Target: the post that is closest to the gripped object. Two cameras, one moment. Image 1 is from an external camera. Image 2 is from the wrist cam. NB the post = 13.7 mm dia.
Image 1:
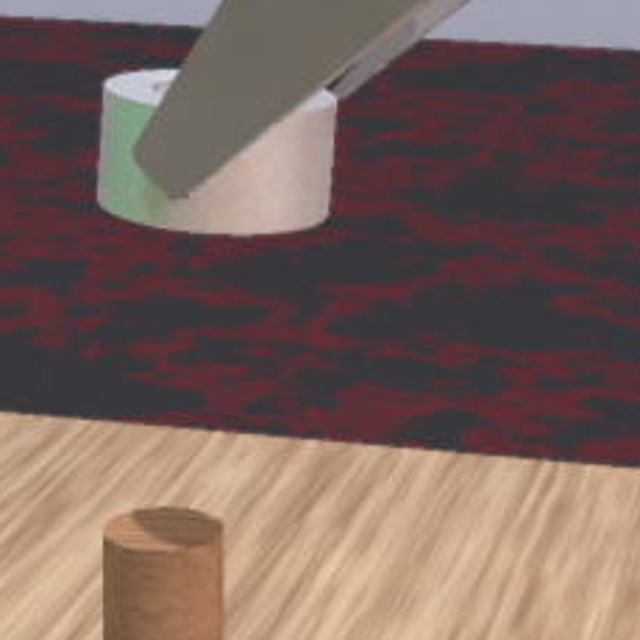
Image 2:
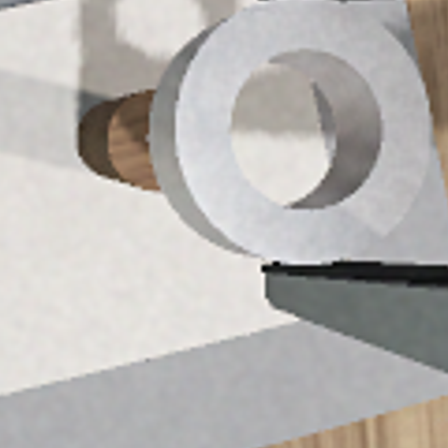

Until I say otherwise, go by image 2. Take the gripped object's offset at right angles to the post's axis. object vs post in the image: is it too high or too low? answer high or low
high
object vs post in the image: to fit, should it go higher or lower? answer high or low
low
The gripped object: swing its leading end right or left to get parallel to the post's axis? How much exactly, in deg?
3 degrees right
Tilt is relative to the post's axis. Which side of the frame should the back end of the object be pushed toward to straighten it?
Left
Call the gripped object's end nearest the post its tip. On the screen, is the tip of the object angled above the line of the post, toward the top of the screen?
No
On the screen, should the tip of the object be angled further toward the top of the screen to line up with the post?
Yes
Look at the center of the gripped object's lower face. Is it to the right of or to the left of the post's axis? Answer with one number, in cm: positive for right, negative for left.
+0.57
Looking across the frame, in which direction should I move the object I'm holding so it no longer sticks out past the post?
To the left.
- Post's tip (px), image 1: (163, 528)
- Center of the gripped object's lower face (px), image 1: (213, 206)
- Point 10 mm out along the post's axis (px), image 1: (163, 444)
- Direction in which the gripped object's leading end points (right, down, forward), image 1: [-0.08, 0.98, 0.16]
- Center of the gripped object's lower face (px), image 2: (267, 134)
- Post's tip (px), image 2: (158, 140)
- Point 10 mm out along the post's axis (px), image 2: (170, 140)
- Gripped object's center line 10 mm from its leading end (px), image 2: (298, 130)
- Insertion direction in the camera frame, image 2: [-0.11, -0.04, 0.99]
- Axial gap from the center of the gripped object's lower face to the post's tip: 3.78 cm
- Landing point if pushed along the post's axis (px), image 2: (200, 134)
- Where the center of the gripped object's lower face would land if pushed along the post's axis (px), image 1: (212, 533)
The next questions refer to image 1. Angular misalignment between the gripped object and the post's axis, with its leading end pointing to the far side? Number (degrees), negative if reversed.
-1
